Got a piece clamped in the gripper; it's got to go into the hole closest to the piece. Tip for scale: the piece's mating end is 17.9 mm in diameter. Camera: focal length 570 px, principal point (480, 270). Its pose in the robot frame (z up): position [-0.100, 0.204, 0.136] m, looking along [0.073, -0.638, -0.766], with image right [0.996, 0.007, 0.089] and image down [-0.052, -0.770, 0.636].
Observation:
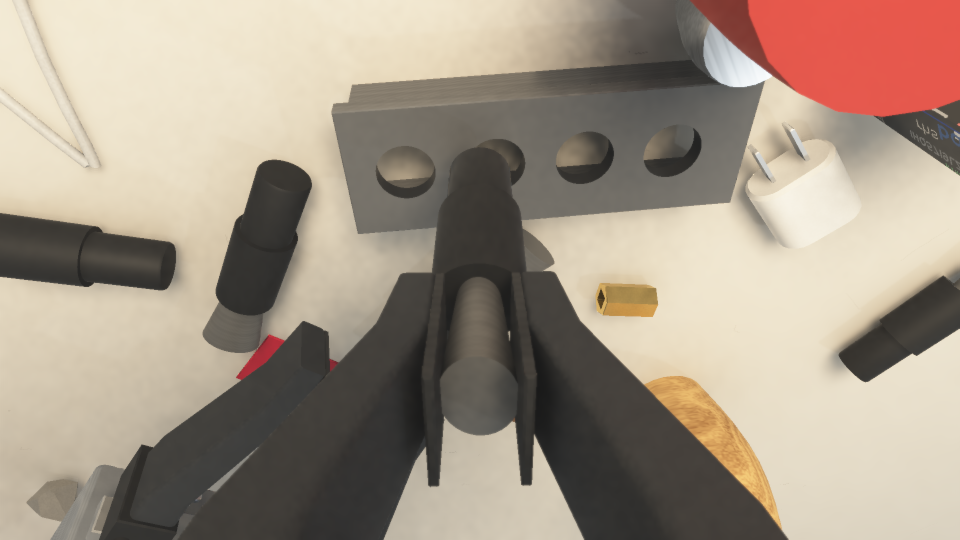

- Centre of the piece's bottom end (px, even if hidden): (479, 173)
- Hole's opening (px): (496, 165)
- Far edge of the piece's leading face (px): (484, 198)
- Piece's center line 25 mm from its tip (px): (479, 221)
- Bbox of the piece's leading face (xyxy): [450, 147, 508, 198]
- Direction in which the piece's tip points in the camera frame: [0.00, -0.62, 0.78]
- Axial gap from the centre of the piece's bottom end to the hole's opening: 9.3 mm
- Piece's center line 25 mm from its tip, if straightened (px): (488, 222)
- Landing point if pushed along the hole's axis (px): (477, 158)

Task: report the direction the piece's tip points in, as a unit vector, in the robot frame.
[0.09, -0.02, -1.00]

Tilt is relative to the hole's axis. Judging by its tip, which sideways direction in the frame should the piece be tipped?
Left

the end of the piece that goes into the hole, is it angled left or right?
right

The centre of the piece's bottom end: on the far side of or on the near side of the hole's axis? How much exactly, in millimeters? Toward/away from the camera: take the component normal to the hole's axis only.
3.9 mm to the near side

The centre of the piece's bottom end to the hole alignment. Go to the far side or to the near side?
Far side

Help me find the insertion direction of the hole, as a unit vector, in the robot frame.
[0.00, 0.00, -1.00]

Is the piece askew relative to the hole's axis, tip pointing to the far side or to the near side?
Far side

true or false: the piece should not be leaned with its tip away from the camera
true

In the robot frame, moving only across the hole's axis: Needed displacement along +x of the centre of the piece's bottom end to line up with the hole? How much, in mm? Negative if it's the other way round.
+5.9

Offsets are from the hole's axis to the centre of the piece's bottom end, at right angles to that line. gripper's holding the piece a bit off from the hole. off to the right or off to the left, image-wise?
to the left

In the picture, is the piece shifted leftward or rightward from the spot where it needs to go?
It's shifted leftward.

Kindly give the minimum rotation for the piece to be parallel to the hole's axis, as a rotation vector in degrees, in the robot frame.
[1, 5, 0]
